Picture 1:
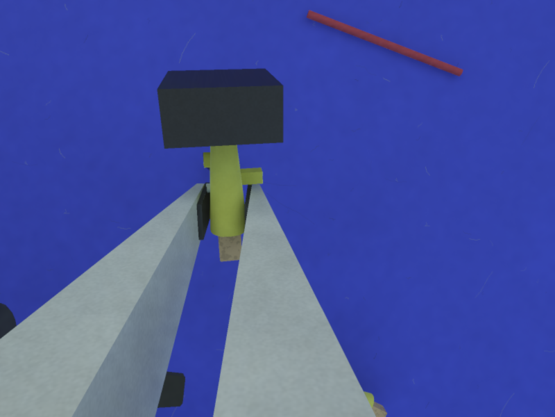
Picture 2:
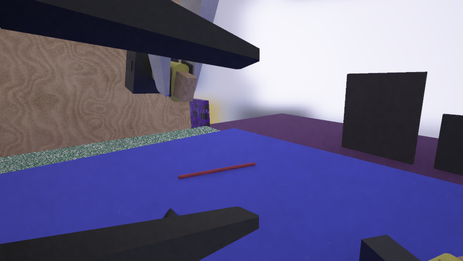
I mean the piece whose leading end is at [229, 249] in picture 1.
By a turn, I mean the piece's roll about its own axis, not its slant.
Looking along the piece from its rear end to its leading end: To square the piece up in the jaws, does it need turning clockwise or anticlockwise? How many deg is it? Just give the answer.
Clockwise, 8 degrees
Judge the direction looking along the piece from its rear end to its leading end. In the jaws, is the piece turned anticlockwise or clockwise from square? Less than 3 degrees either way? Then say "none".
Anticlockwise
